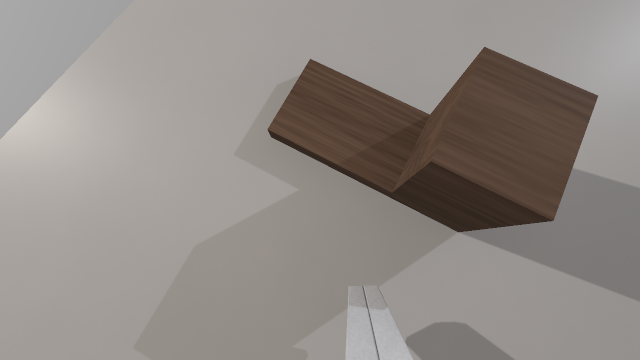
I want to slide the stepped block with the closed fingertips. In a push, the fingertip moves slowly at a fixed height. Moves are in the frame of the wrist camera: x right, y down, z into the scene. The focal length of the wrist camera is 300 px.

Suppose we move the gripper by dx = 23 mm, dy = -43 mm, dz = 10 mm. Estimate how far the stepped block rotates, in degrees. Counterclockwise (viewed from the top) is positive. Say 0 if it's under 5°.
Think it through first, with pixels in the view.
The push goes from (362, 301) to (414, 185).
In the view, it goes mostly up.
The center of mass is at (435, 148). Projected to the push's height, it's at (431, 152).
The push's line passes through the center of mass.
Pushing up, through the center of mass, slides it with almost no turn.
Answer: 0
